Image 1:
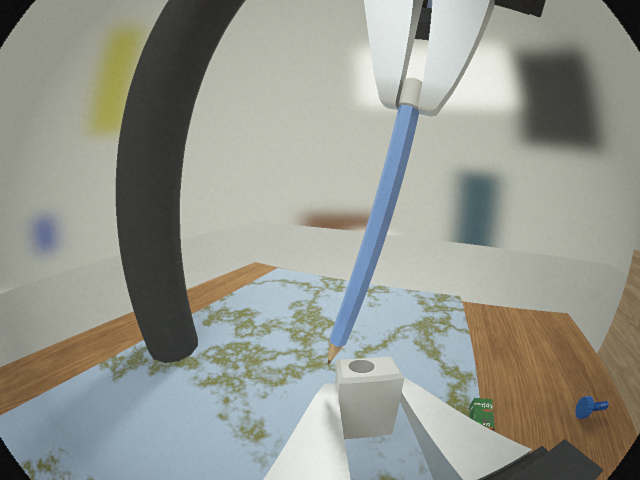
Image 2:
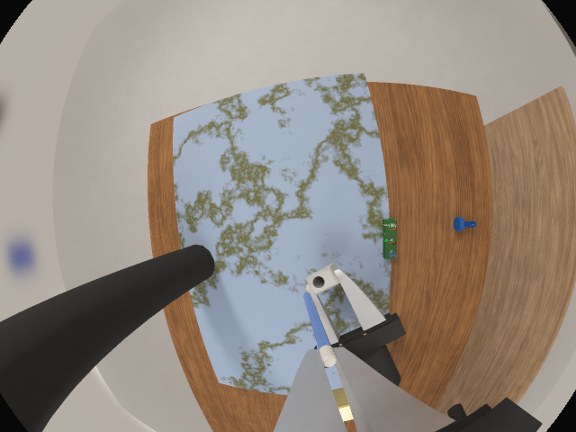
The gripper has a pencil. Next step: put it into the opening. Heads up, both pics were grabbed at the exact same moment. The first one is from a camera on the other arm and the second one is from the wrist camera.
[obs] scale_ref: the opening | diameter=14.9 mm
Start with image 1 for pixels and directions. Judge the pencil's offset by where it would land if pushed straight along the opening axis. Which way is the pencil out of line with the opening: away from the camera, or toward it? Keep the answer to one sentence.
It is out of line toward the camera.
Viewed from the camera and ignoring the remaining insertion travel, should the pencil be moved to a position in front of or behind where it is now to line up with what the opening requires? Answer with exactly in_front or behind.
behind
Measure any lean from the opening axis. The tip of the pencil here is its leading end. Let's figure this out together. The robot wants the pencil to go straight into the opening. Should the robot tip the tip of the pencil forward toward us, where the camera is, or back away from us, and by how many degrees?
Forward toward us, 12 degrees.
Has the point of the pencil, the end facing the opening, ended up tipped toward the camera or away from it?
Away from it
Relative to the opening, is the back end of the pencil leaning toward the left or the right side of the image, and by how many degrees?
Toward the right side, 16 degrees
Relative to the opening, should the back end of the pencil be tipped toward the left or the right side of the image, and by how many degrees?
Toward the left side, 16 degrees
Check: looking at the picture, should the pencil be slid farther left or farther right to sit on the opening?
Farther right
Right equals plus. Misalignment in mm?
-18 mm
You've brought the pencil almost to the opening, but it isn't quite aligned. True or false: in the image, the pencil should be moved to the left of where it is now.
False
